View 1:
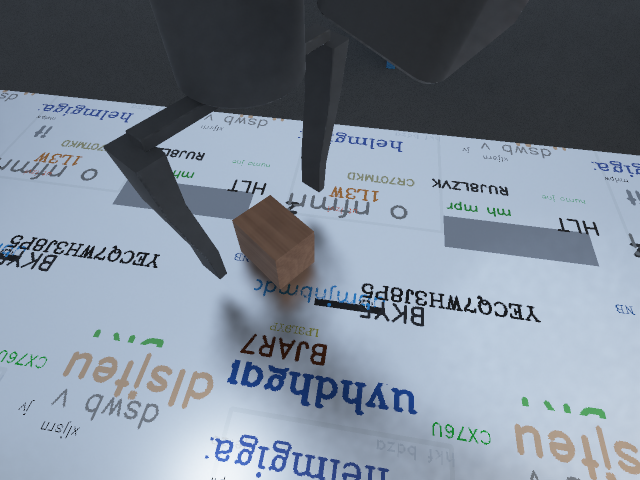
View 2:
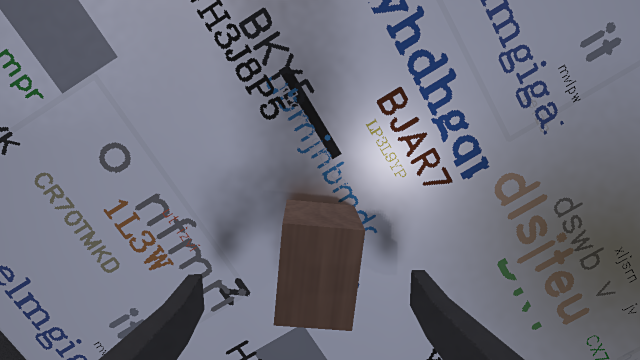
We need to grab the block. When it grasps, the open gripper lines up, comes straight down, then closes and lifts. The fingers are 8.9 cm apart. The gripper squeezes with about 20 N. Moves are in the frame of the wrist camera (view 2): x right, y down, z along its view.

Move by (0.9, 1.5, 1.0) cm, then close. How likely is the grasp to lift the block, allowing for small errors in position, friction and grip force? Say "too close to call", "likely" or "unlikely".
too close to call

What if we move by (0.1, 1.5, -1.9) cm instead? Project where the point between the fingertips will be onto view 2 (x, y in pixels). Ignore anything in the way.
(308, 343)

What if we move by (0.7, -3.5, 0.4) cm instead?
(324, 208)
